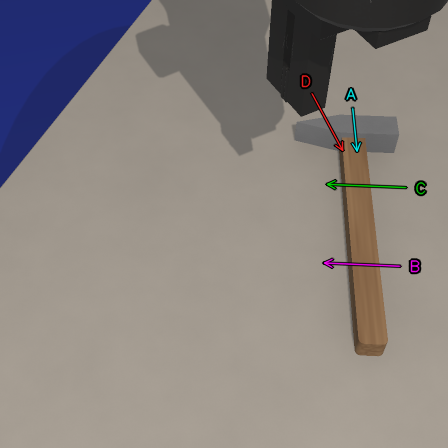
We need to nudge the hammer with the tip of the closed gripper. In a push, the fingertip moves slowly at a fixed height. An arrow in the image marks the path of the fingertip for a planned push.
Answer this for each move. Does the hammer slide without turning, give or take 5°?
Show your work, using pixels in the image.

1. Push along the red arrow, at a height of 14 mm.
Center of mass: (355, 145)
Path: (311, 93) to (342, 150)
Looking along the push, its line passes 14 mm right of the center of mass.
Pushing on the right turns it counterclockwise.
Answer: No.
